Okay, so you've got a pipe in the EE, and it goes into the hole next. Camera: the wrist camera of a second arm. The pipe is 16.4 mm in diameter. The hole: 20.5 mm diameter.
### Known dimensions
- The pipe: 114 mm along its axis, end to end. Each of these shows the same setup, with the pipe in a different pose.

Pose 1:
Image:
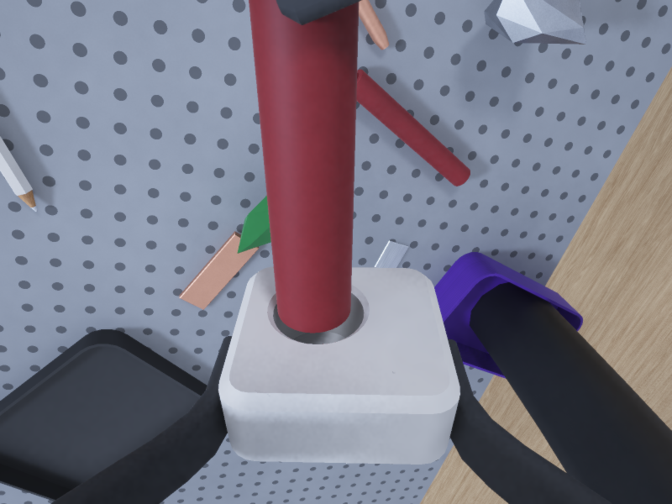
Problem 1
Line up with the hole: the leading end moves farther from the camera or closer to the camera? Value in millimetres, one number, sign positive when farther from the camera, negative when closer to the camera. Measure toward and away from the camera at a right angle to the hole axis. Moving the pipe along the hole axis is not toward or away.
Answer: 0.1

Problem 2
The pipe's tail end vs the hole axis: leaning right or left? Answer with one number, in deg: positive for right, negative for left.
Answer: 0

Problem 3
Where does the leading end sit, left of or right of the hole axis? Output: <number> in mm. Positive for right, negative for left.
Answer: -1.0

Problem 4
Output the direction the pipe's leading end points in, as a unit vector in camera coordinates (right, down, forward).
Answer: [0.00, 0.82, 0.57]

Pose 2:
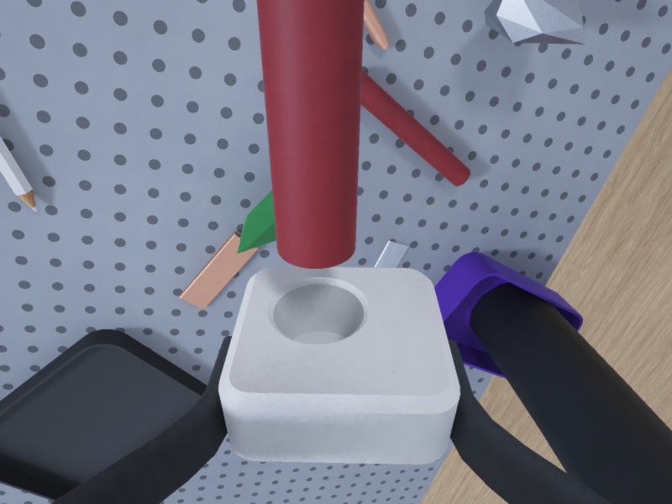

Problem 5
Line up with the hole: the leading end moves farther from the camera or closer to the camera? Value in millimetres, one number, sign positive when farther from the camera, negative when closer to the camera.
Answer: -1.8

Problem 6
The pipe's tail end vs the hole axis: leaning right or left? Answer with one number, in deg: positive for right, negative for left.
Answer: 0

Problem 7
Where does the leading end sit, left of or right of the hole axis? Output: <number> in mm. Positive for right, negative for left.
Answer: -0.1

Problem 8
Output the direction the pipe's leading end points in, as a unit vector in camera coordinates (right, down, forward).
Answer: [0.00, 0.82, 0.57]

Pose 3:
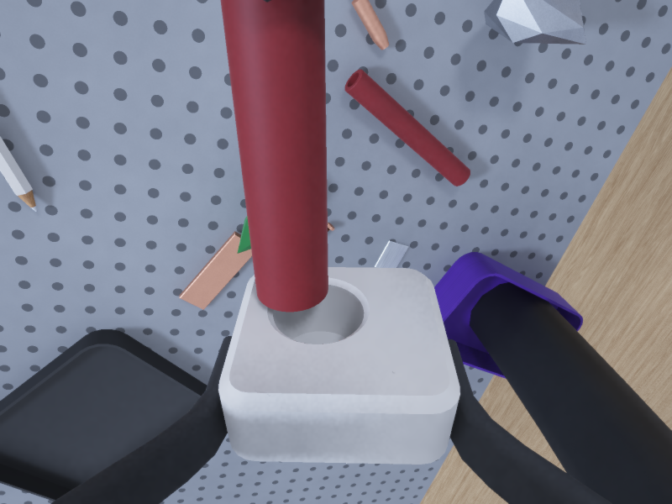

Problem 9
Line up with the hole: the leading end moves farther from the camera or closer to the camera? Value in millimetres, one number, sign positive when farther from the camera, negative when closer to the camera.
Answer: -4.6

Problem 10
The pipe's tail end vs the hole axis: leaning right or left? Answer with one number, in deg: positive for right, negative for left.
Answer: 0

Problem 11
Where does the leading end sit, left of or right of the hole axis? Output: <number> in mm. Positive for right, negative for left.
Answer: -5.7

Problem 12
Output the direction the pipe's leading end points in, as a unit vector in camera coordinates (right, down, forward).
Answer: [0.00, 0.83, 0.56]

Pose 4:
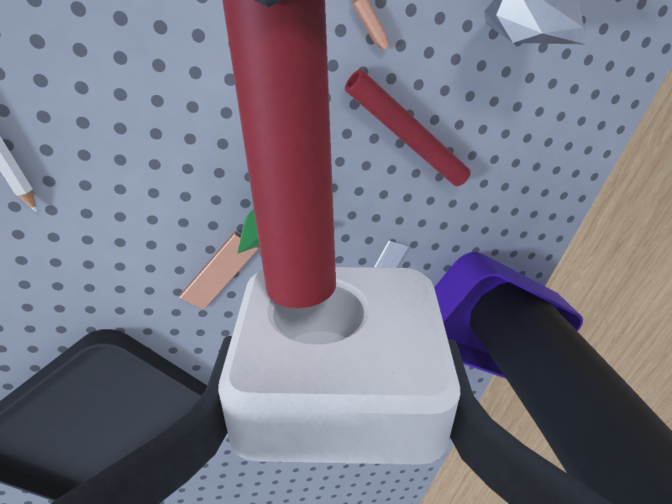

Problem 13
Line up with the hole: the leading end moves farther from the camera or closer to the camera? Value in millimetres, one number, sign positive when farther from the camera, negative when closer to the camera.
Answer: -6.4

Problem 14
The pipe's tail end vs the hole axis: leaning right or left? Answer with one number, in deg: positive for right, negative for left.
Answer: -2

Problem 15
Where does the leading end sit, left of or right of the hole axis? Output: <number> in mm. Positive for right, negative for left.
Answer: -3.8

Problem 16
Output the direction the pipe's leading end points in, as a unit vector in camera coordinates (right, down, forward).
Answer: [0.03, 0.82, 0.57]

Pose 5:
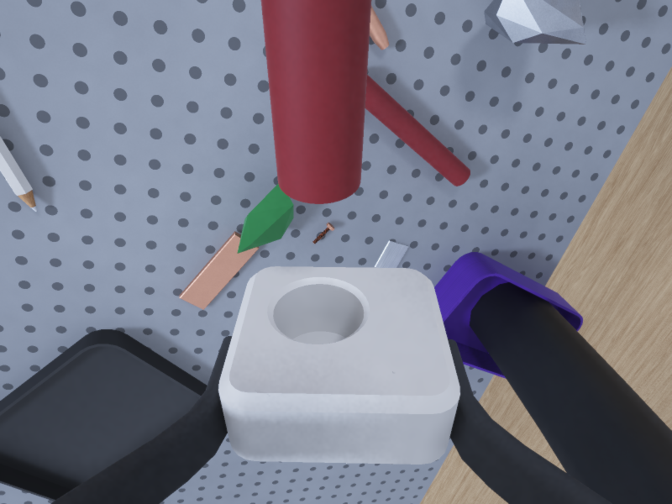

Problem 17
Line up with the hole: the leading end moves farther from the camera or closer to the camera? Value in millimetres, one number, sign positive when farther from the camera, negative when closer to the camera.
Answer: -5.2

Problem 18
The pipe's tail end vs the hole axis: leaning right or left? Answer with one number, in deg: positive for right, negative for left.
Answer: 0

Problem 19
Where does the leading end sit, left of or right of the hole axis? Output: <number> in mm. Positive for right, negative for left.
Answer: 0.7

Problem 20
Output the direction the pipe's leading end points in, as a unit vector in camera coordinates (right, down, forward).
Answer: [-0.01, 0.71, 0.70]

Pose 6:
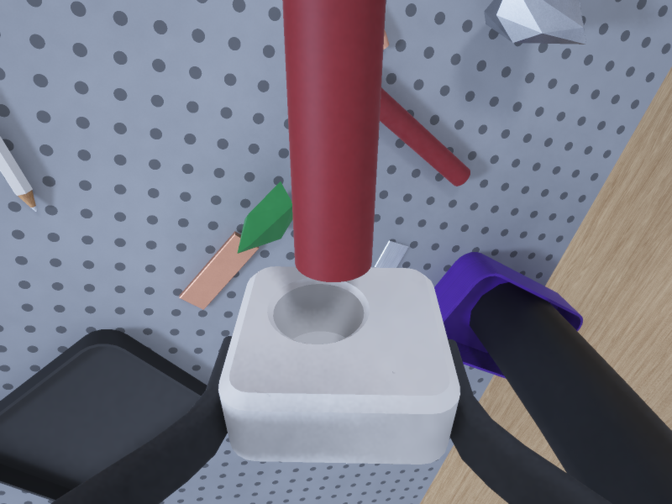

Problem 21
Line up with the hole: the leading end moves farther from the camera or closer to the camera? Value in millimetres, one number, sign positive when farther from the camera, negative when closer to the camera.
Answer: -1.6

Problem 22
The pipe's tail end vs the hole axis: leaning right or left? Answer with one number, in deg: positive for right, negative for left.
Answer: 0

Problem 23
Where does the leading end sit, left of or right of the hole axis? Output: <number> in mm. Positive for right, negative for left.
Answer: 3.4

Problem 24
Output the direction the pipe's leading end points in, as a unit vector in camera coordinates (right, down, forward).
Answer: [0.00, 0.86, 0.51]

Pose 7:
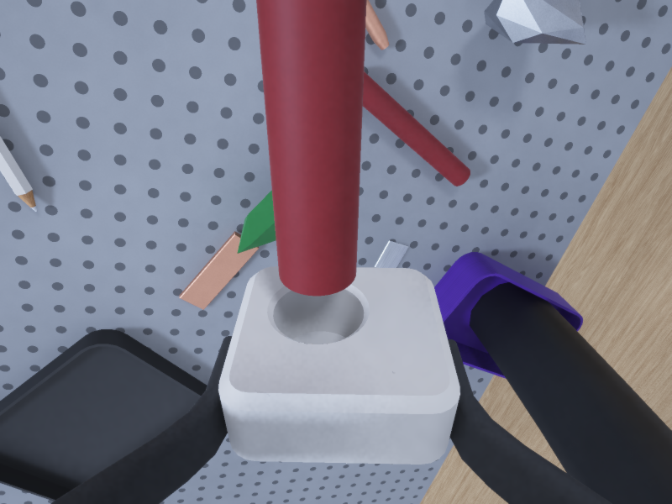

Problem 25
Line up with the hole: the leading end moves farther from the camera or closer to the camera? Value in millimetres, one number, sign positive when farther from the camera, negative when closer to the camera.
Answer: 0.0

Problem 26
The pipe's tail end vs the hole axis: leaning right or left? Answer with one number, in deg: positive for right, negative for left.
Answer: 0

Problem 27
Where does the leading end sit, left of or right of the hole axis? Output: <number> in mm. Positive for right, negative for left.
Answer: 0.0

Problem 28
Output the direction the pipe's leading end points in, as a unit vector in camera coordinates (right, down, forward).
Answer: [0.00, 0.82, 0.57]
